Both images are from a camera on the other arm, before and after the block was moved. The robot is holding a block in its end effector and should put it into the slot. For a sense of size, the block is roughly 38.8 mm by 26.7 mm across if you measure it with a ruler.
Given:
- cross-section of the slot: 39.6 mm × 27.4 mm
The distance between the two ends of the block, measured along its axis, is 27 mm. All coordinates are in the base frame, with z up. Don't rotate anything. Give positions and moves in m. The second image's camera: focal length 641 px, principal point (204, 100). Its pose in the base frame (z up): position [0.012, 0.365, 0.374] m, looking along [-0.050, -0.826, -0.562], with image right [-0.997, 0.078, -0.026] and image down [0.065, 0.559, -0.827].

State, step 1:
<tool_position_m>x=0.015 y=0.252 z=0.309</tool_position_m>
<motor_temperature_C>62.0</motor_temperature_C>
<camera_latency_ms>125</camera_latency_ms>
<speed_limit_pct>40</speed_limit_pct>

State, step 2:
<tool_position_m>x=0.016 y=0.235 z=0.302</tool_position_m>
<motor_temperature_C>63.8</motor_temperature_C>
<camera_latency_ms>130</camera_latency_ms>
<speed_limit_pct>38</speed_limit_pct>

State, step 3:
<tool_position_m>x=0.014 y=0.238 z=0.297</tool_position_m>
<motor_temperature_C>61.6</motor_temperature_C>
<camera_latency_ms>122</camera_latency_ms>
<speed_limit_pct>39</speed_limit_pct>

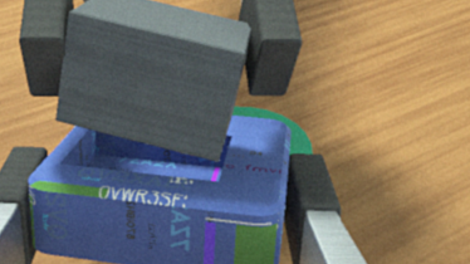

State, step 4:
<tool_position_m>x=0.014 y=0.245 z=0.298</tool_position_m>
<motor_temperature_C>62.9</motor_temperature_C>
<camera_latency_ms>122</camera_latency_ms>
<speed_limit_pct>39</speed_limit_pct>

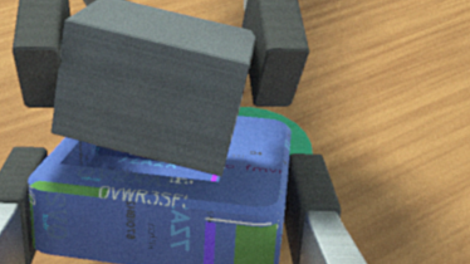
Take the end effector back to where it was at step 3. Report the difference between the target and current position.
x=0.000 y=-0.007 z=-0.001

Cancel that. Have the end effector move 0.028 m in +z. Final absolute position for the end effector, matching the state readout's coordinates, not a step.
x=0.014 y=0.245 z=0.326
